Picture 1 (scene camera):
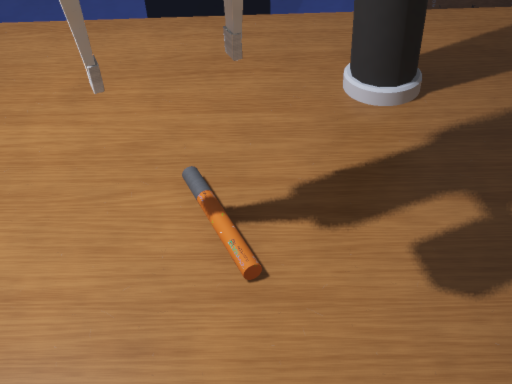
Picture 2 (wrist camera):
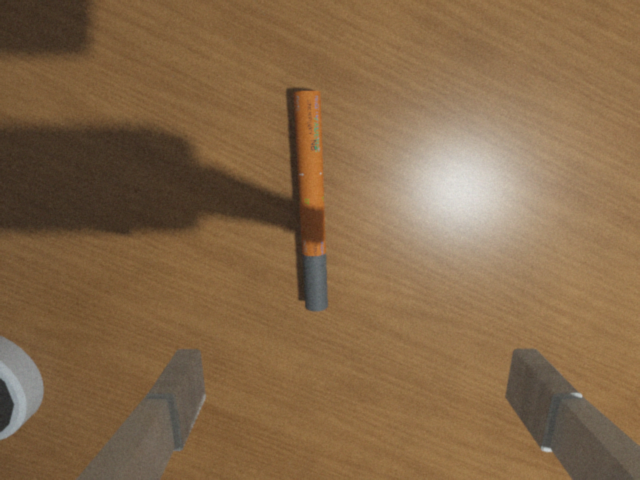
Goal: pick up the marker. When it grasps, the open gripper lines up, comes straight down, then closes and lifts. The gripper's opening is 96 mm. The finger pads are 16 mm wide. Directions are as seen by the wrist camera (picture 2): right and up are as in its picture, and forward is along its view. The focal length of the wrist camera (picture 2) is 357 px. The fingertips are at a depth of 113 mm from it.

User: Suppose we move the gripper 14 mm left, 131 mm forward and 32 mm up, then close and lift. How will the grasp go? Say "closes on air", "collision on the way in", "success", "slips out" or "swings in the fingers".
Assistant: success

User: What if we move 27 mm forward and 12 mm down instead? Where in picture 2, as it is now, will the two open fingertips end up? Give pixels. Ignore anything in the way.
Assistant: (227, 379) and (472, 379)

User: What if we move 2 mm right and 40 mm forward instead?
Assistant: (240, 338) and (464, 338)

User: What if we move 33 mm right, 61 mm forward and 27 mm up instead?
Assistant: (312, 272) and (509, 271)

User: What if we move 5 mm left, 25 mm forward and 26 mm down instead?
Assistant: (211, 415) and (460, 415)

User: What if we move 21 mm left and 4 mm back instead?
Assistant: (130, 378) and (444, 378)

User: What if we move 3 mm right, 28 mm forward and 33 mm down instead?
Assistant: (233, 431) and (477, 431)

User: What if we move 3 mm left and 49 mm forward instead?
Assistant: (232, 333) and (444, 332)
